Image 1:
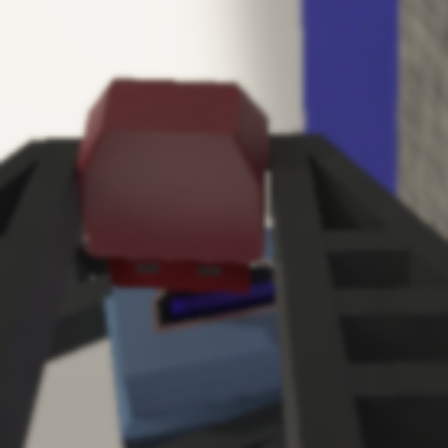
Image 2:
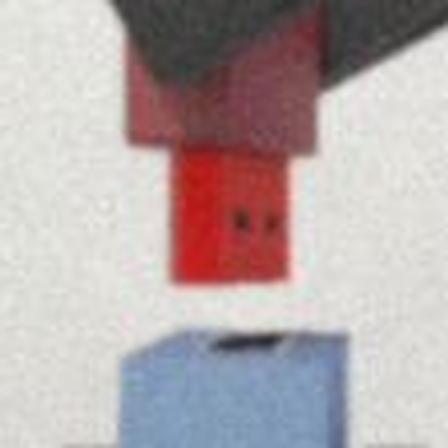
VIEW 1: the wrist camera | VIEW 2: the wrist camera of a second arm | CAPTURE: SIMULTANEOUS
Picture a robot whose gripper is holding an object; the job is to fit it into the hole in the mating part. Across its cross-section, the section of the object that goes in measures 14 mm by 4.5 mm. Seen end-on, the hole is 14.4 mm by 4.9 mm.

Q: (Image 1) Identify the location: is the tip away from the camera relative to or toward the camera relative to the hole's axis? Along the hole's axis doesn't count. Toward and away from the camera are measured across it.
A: away
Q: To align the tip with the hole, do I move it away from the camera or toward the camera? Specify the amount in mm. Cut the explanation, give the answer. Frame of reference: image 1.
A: toward, 1 mm
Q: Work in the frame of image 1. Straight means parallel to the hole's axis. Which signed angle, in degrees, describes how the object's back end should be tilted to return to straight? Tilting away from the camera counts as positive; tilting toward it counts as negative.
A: -1.7°
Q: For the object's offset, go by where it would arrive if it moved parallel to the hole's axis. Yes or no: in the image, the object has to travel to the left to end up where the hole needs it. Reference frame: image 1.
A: No
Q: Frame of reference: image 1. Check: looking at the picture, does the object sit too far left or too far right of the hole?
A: Too far left
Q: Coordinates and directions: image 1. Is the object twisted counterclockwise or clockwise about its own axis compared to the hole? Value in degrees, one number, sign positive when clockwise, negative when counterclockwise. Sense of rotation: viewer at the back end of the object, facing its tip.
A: 13.5
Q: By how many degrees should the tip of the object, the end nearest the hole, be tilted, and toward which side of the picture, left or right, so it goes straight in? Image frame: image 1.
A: 1.8° to the right
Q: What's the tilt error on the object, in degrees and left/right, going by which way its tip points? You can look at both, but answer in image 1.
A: 1.8° left
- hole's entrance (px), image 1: [224, 293]
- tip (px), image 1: [182, 272]
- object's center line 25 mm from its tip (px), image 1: [173, 121]
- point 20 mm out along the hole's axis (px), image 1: [216, 188]
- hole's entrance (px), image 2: [246, 343]
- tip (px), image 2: [226, 285]
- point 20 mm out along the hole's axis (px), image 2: [252, 61]
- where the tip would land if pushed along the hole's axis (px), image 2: [225, 348]
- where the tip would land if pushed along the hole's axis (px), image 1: [184, 292]
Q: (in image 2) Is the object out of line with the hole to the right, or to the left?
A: left
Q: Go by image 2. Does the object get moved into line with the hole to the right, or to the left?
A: right
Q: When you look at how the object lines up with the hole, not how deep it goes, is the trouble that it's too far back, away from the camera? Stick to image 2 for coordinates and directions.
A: No
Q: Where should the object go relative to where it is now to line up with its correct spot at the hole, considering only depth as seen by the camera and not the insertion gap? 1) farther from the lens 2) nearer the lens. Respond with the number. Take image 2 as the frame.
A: 1
